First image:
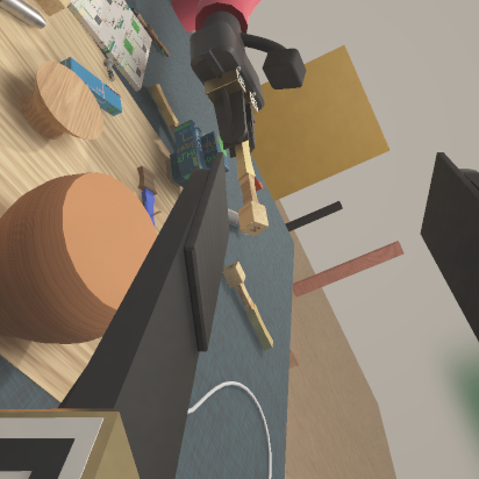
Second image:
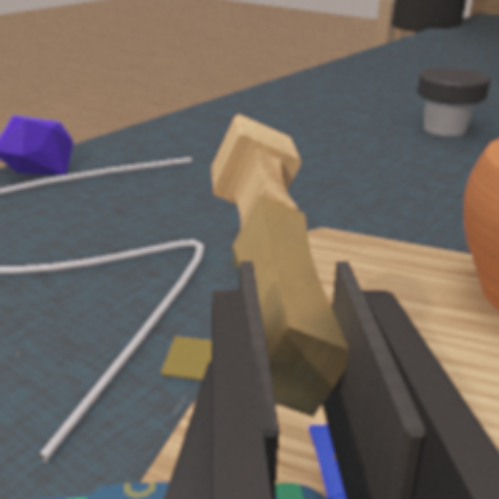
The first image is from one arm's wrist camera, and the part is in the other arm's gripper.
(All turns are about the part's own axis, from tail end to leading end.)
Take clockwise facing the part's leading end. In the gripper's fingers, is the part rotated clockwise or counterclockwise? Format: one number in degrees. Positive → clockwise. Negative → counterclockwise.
-24
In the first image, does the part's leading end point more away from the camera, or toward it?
toward
